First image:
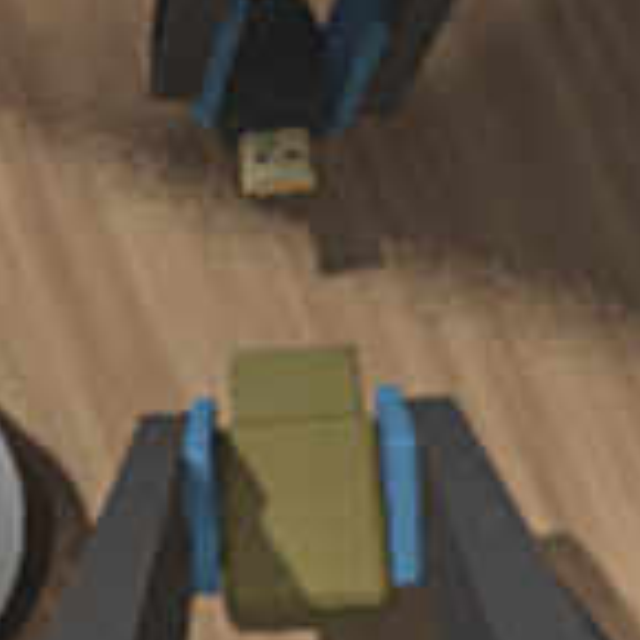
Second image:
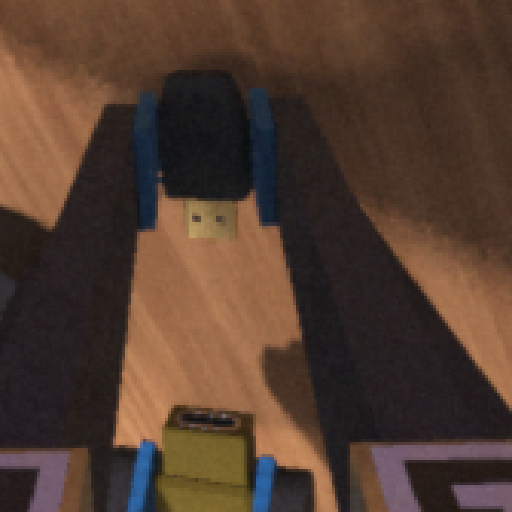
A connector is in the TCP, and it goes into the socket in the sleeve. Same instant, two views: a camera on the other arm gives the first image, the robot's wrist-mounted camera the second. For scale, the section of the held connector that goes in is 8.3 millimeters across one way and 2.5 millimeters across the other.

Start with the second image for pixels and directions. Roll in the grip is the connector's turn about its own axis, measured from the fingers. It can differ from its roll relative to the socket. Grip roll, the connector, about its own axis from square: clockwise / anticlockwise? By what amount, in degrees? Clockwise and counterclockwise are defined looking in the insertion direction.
Clockwise, 17 degrees

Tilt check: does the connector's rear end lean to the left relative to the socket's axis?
Yes

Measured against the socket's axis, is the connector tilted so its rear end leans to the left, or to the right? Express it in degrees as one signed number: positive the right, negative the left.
-3

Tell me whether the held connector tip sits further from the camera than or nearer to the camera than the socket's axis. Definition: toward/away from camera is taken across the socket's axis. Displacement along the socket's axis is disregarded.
Further

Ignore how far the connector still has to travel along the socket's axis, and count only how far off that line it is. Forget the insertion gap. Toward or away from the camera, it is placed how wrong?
Too far away from the camera

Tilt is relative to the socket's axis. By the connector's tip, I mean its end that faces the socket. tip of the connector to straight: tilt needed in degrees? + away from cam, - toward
-3°

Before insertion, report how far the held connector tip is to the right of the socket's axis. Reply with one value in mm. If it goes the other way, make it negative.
2
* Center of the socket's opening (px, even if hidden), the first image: (293, 362)
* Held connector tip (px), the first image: (280, 187)
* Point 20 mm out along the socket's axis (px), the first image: (283, 195)
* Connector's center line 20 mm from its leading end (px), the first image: (266, 38)
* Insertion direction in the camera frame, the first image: [0.03, 0.93, -0.36]
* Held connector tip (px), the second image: (212, 235)
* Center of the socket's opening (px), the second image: (208, 420)
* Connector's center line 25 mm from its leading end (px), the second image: (198, 78)
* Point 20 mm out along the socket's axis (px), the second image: (202, 299)
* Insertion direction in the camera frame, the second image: [0.06, 0.96, 0.28]
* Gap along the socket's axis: 26 mm
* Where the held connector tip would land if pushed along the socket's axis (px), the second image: (219, 391)
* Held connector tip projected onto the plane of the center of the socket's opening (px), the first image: (292, 396)
